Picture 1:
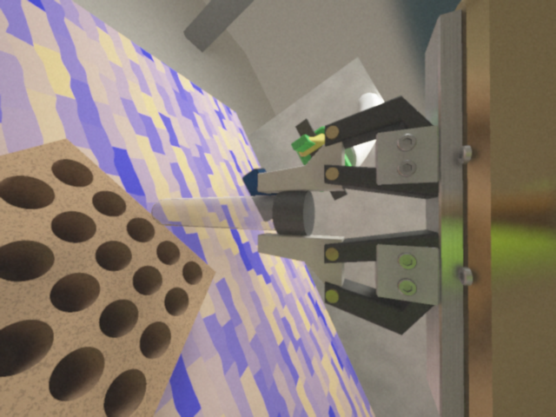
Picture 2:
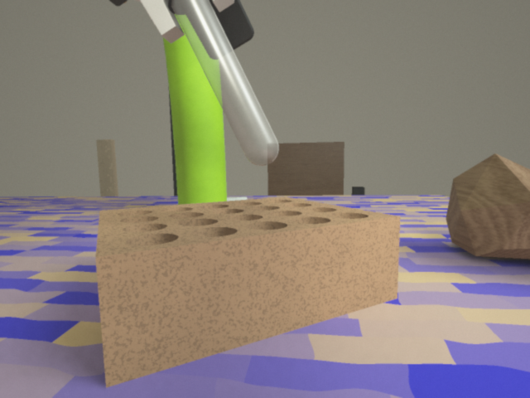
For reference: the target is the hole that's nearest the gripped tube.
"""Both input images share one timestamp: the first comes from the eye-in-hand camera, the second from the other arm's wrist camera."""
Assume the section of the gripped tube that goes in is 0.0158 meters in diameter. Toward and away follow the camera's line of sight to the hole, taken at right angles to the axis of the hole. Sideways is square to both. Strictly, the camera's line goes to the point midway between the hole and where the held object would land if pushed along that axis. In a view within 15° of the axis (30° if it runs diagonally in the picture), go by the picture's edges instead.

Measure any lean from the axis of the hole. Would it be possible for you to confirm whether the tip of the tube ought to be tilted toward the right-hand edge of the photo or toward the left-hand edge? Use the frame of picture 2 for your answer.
It ought to be tilted toward the left-hand edge.

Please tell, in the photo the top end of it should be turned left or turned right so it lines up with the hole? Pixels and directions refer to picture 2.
right

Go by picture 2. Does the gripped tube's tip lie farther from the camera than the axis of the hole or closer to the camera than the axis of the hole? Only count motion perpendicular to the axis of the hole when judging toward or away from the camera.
Farther

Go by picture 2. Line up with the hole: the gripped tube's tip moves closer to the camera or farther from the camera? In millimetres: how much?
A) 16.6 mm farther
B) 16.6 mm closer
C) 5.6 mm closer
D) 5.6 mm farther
C

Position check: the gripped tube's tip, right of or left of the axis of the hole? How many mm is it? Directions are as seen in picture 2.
Right, 1.4 mm

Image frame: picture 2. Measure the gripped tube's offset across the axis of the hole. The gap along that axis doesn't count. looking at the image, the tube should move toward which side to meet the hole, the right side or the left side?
the left side

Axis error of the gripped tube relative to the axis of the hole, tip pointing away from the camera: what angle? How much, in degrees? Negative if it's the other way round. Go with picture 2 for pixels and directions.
-4

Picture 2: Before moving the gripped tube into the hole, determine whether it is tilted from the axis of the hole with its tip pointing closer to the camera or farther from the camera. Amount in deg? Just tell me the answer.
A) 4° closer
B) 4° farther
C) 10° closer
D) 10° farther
A

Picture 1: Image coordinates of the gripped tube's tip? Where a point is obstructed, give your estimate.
[157, 212]

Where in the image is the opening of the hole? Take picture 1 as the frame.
[141, 229]

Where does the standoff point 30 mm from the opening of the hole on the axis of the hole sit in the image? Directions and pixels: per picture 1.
[170, 210]

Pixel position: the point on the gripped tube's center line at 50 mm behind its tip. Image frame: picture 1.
[226, 212]

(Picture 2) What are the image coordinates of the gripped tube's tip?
[268, 163]

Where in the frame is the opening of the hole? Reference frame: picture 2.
[266, 225]

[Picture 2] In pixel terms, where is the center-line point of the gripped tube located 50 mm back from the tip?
[218, 61]

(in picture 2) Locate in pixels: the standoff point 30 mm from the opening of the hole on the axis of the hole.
[265, 156]

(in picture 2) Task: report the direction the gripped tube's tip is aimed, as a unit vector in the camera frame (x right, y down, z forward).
[0.44, 0.90, 0.04]

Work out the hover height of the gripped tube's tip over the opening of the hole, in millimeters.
26.9 mm

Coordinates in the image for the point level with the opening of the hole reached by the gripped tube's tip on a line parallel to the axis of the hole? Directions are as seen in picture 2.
[269, 222]

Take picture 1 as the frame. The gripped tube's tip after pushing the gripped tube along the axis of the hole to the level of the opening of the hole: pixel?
[132, 229]

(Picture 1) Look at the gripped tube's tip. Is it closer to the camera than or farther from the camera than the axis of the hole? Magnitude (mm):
Closer, 4.8 mm

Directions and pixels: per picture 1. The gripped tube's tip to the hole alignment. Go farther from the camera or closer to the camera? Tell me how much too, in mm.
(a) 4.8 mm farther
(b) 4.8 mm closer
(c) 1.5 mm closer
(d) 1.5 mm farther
a
